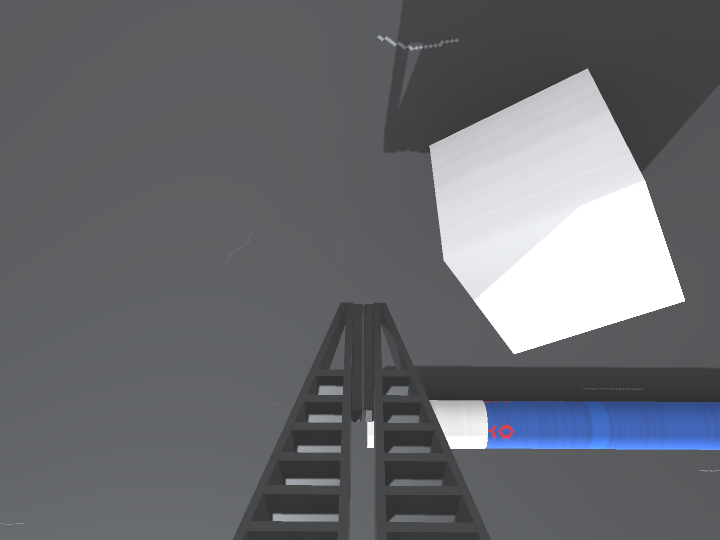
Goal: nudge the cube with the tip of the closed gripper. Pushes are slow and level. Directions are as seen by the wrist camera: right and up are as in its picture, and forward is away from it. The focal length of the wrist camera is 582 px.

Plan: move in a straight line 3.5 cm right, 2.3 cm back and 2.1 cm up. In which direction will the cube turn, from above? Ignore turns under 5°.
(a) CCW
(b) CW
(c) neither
b

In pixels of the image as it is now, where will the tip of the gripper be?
(547, 210)

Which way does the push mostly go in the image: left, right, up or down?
right

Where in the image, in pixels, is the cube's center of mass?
(549, 218)
